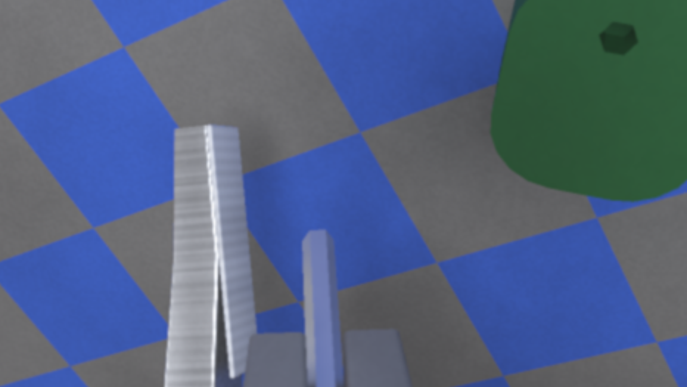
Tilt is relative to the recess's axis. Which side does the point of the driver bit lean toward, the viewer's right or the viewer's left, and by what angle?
The viewer's left, 14.5°
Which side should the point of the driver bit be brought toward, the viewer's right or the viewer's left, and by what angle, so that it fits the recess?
The viewer's right, 14.5°
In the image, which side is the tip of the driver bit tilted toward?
Left
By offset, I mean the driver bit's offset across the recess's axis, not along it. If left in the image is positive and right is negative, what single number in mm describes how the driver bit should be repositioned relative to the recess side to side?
-32.5 mm
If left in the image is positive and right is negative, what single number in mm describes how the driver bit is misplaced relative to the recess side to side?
+32.5 mm
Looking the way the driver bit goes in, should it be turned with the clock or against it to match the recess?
With it
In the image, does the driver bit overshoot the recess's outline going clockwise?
No.
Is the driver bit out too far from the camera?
Yes
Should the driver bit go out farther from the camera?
No
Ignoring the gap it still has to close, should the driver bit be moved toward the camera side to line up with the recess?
Yes
